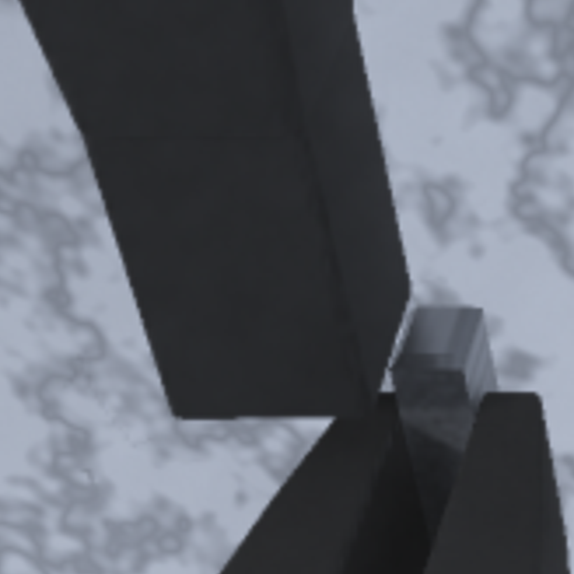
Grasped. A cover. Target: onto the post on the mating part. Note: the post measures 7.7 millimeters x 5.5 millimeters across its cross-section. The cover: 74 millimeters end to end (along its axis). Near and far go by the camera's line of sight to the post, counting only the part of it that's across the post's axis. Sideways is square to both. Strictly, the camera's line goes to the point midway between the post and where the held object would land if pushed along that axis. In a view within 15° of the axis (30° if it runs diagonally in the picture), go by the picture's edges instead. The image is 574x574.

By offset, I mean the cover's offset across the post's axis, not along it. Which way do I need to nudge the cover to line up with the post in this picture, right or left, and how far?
Right, 10.0 mm

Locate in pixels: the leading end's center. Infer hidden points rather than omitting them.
(296, 350)

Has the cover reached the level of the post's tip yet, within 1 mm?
Yes

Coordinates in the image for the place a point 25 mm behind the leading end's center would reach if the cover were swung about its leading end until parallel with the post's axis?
(212, 43)

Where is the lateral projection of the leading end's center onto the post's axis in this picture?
(433, 324)
